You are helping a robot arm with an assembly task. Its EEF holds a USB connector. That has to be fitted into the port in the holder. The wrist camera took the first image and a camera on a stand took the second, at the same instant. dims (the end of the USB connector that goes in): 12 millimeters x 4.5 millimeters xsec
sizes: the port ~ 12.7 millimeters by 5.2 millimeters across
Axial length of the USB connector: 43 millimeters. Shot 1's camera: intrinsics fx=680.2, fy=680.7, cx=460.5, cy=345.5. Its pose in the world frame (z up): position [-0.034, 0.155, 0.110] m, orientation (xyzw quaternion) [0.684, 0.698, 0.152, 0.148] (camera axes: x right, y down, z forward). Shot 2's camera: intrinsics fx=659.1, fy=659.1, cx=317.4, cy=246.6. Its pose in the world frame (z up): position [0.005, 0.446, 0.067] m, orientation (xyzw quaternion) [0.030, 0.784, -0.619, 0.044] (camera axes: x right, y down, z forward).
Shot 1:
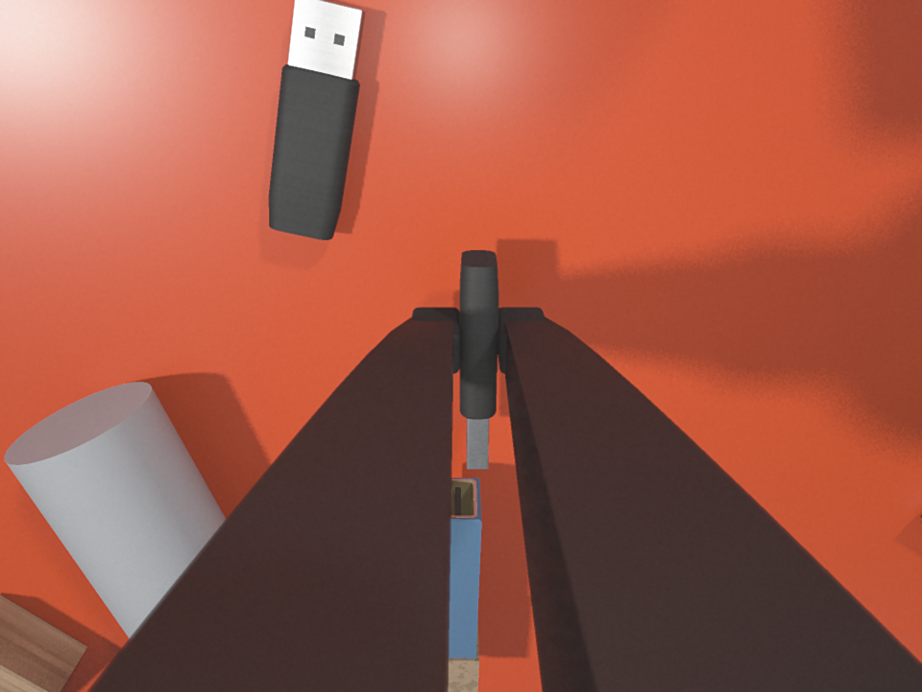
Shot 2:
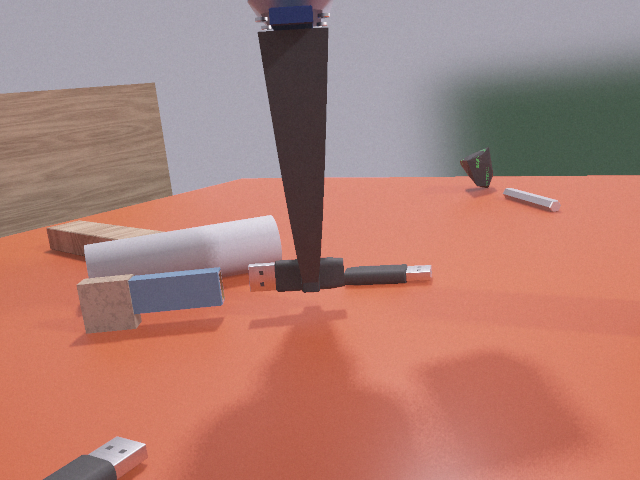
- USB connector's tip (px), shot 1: (476, 454)
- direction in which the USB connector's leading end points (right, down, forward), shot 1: [0.00, 0.93, 0.37]
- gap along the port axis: 13.6 mm
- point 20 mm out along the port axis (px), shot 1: (464, 420)
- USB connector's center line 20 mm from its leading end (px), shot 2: (293, 275)
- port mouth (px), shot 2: (221, 286)
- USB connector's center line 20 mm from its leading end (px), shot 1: (477, 368)
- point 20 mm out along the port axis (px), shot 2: (265, 281)
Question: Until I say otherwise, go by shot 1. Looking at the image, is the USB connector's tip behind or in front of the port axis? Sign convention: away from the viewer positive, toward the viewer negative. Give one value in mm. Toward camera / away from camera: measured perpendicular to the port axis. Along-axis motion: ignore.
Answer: -3.2
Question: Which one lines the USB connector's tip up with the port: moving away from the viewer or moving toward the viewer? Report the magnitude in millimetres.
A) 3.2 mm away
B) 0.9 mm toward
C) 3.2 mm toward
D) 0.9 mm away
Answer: A
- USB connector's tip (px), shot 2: (249, 278)
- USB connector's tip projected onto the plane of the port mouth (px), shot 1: (475, 506)
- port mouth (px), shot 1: (462, 497)
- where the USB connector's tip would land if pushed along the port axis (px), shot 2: (219, 281)
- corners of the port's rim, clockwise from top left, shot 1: (450, 480), (473, 480), (474, 515), (450, 515)
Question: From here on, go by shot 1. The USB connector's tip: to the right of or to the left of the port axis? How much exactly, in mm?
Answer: 2.9 mm right
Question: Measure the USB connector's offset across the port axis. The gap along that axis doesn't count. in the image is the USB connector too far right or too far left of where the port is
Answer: too far right
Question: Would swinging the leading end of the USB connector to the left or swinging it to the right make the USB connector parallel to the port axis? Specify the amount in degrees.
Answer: 1° left
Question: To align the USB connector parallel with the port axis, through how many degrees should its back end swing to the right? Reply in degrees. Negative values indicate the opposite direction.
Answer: 1
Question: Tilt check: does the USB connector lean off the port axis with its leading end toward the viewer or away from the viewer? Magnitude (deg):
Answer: 2° toward
